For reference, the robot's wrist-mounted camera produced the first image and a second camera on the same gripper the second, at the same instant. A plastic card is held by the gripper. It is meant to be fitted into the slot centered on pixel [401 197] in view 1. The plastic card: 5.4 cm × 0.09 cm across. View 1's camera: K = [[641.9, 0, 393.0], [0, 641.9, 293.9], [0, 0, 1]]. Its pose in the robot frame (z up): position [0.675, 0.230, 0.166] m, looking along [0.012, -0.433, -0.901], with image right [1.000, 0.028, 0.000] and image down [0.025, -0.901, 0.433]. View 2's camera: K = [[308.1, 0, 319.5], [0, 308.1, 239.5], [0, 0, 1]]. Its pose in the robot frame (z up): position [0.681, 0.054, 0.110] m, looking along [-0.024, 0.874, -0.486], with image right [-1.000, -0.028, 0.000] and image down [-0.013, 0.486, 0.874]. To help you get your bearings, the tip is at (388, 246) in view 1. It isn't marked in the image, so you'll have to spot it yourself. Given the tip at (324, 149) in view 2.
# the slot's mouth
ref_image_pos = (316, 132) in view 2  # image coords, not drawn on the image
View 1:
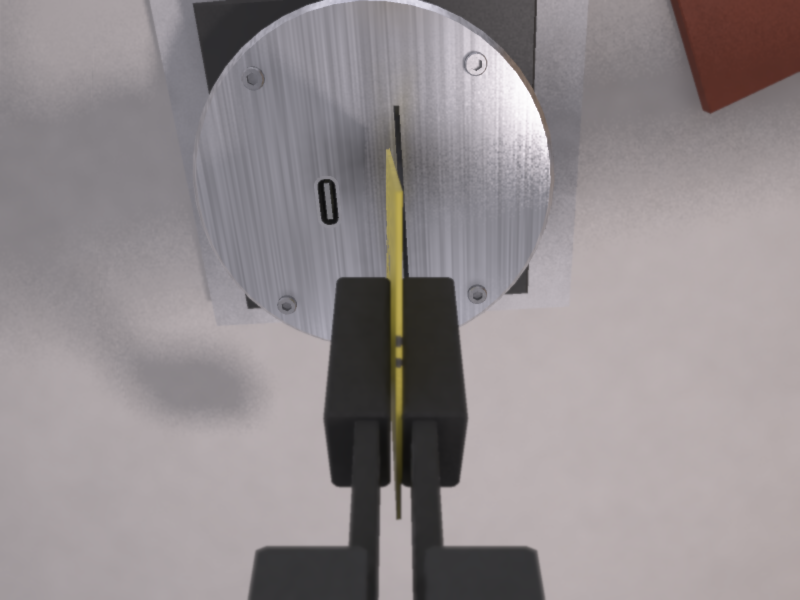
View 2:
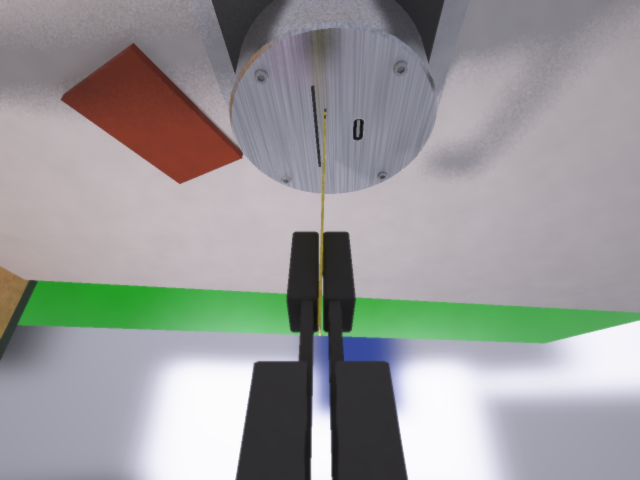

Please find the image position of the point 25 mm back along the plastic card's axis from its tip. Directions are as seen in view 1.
(390, 268)
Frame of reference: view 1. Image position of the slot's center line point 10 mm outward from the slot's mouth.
(402, 208)
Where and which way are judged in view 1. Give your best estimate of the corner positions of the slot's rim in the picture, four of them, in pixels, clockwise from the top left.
(393, 108), (399, 107), (409, 277), (403, 277)
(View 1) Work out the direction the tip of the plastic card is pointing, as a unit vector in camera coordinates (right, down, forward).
[-0.03, -0.29, 0.96]
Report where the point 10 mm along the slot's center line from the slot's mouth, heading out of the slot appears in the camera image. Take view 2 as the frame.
(316, 145)
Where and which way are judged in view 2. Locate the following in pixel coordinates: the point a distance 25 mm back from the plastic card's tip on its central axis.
(323, 194)
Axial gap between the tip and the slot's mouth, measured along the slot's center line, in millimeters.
20.7 mm
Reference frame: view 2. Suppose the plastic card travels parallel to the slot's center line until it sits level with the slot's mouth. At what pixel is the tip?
(324, 120)
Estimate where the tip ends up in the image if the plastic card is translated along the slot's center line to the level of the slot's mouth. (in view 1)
(388, 221)
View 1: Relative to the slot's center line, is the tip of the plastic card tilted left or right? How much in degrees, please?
2 degrees left
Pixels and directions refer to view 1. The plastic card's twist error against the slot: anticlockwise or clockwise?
The twist error is clockwise.
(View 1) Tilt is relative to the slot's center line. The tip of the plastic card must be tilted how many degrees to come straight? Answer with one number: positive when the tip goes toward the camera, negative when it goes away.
+9°
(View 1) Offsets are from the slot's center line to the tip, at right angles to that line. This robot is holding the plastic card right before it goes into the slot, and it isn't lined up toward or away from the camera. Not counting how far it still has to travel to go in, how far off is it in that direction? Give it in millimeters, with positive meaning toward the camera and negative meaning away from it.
-7.6 mm
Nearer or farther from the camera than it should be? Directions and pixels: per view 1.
farther
